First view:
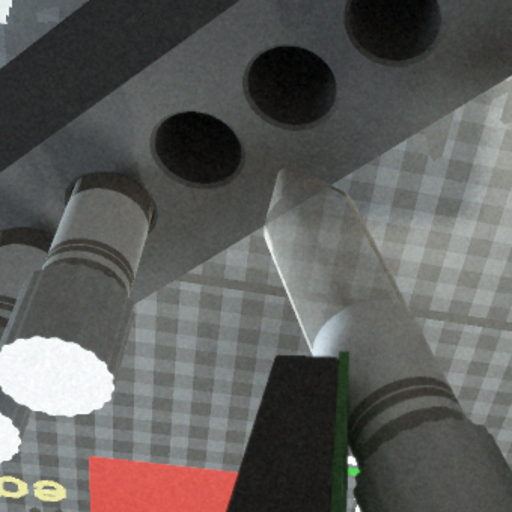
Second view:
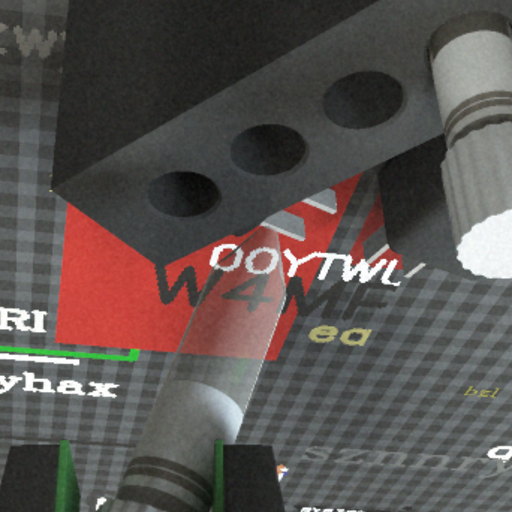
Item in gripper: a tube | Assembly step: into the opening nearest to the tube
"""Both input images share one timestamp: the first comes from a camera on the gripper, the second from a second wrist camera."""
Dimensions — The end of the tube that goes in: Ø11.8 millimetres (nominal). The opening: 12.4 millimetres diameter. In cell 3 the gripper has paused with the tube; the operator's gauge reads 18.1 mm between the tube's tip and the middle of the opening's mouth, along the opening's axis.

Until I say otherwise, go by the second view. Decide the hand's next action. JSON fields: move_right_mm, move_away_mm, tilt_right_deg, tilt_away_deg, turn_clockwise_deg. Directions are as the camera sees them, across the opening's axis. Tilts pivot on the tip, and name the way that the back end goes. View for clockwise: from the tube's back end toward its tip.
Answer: {"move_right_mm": 0.7, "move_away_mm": 2.1, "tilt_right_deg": 19, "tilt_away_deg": 3, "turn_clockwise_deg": 0}
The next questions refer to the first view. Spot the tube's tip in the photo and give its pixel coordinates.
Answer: [288, 175]
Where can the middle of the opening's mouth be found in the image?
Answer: [292, 88]
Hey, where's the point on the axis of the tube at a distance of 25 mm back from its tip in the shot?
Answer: [347, 301]
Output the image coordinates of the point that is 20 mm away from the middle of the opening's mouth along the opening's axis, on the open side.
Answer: [279, 170]
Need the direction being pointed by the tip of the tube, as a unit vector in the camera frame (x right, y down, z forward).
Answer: [-0.39, -0.69, 0.61]
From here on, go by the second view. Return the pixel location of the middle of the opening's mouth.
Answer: [267, 153]
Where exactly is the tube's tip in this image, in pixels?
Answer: [268, 232]
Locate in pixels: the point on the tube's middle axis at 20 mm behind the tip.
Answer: [228, 336]
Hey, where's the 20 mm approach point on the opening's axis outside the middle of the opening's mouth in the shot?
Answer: [273, 250]
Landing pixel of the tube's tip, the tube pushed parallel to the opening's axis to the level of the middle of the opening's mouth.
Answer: [263, 144]
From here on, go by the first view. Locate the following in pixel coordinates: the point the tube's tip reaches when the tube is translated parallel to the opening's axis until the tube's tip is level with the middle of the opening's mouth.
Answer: [298, 101]
